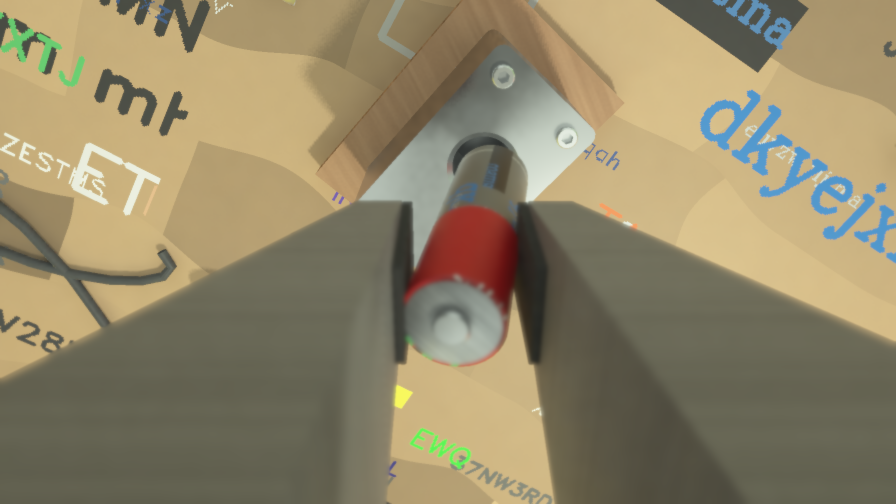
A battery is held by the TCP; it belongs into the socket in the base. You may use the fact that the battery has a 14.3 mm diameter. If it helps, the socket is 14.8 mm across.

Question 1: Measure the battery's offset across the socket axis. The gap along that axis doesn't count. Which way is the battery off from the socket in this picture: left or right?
right
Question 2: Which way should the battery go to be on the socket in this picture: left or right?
left
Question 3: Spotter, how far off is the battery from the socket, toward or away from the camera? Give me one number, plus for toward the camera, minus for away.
+5.3 mm
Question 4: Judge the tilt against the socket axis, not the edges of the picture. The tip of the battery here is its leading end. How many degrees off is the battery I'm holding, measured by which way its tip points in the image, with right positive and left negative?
10°
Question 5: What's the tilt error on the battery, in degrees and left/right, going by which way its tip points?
10° right
